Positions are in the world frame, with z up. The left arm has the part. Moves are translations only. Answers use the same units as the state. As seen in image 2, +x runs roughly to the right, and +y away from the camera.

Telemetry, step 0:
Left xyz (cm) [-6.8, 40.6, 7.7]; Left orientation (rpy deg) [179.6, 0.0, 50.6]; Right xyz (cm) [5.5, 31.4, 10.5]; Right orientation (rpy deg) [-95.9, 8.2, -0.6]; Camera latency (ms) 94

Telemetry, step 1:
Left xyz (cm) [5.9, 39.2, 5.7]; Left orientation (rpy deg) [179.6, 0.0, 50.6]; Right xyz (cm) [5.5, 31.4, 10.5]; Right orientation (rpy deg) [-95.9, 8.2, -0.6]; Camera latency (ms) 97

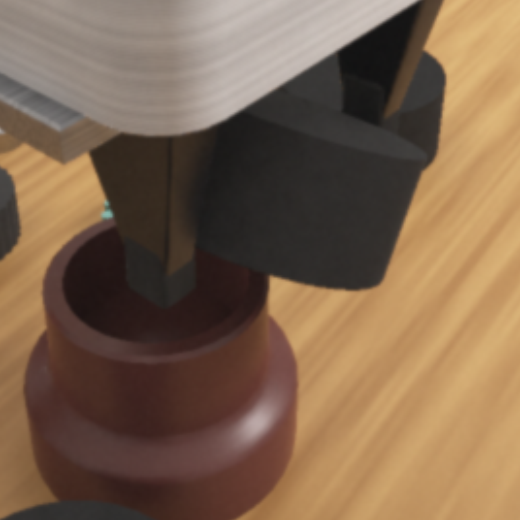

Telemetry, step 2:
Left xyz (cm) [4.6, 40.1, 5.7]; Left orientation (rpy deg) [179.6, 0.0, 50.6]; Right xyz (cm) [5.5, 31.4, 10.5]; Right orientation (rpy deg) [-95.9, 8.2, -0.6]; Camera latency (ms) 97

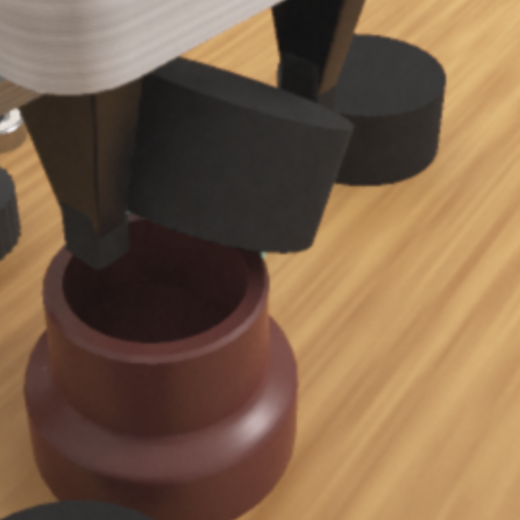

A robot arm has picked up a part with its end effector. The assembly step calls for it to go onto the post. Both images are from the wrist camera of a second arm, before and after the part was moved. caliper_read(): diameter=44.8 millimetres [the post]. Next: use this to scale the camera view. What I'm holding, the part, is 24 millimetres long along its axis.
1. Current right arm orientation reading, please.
[-95.9, 8.2, -0.6]
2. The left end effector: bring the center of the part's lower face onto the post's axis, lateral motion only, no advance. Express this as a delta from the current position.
[-0.7, -0.8, 0.0]
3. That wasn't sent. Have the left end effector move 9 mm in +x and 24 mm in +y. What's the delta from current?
[0.9, 2.4, 0.0]
